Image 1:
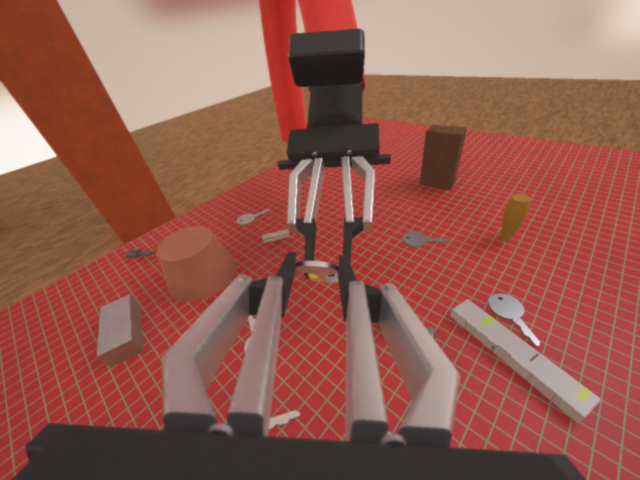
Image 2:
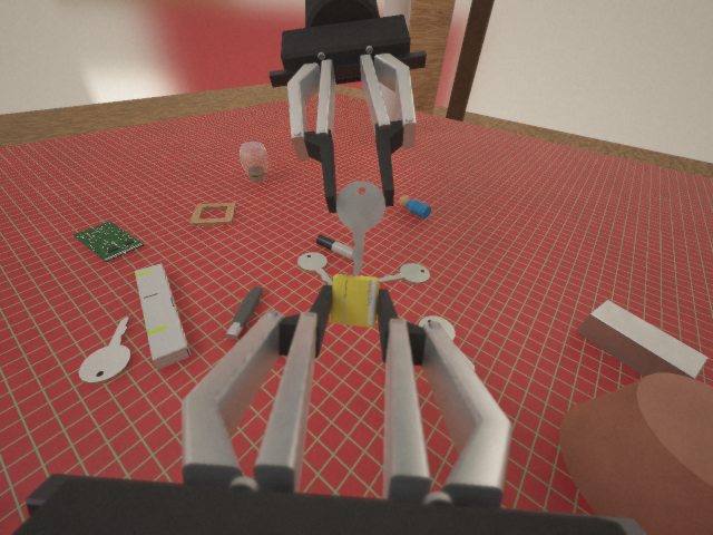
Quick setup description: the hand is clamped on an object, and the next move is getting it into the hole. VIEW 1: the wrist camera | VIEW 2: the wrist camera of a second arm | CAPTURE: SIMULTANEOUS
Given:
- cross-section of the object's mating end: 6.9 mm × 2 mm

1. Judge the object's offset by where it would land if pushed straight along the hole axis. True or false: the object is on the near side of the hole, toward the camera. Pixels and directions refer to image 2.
False
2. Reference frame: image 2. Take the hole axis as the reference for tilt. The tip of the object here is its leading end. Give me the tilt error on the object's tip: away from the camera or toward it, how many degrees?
Away from the camera, 5.9°
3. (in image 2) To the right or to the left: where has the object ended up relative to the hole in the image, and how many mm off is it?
To the right, 3.6 mm
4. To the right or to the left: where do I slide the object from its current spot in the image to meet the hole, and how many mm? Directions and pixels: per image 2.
To the left, 3.6 mm
